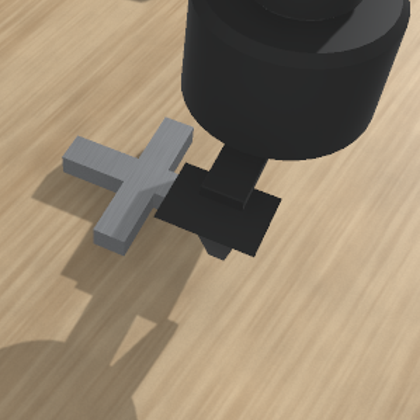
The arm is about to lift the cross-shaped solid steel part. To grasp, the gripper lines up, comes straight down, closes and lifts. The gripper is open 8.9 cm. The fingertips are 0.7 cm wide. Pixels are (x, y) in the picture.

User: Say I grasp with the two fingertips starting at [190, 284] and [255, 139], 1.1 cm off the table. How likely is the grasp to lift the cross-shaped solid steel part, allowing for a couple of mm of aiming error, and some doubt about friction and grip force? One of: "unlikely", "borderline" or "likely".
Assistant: borderline
